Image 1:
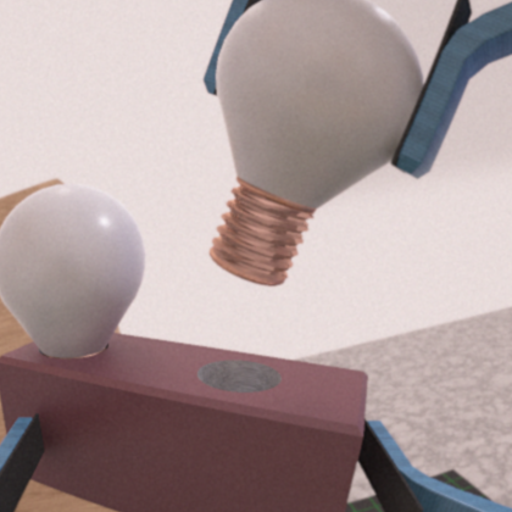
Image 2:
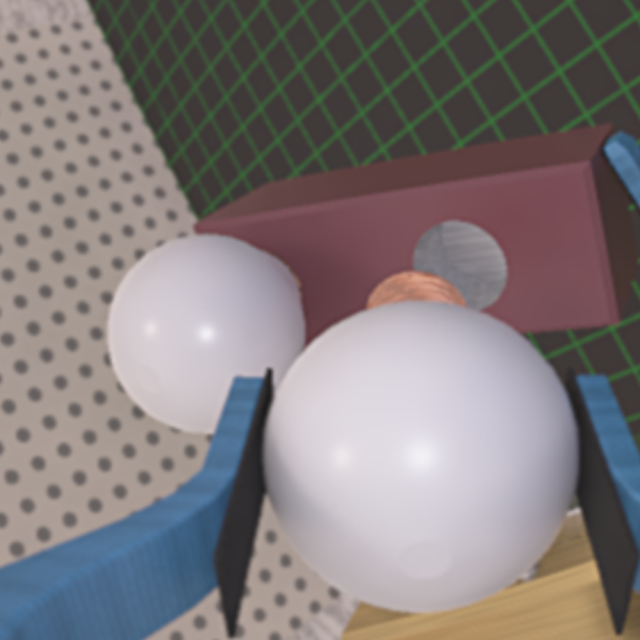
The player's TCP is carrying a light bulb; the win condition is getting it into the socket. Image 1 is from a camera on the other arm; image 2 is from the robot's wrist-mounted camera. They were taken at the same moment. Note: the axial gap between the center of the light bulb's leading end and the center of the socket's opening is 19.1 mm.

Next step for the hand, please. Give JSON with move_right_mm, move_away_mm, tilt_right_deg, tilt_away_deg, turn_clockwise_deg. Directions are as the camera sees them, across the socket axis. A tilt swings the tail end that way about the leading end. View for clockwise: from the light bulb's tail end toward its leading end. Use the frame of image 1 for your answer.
{"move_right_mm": -0.2, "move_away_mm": -0.3, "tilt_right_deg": -18, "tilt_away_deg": 11, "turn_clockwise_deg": 0}
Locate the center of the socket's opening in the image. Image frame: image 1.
(239, 374)
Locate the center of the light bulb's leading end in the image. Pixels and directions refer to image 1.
(246, 267)
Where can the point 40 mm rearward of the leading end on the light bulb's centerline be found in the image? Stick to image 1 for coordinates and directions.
(338, 39)
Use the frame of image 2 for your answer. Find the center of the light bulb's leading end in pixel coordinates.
(415, 316)
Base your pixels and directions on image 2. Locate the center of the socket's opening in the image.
(459, 267)
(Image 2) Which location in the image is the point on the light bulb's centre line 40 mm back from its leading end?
(422, 506)
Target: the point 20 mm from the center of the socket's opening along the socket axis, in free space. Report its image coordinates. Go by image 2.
(413, 322)
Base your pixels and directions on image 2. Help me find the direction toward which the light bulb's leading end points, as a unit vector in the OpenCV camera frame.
[-0.01, -0.37, 0.93]
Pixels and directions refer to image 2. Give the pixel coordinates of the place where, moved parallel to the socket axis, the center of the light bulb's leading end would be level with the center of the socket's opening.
(459, 265)
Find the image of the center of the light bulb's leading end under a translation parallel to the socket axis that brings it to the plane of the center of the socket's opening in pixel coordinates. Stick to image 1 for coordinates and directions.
(240, 374)
